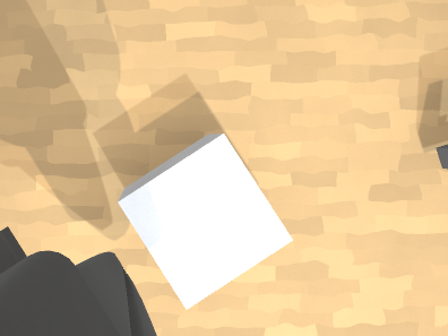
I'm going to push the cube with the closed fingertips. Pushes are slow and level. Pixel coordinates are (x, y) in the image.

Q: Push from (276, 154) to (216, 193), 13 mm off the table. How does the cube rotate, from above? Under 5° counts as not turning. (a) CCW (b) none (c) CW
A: b
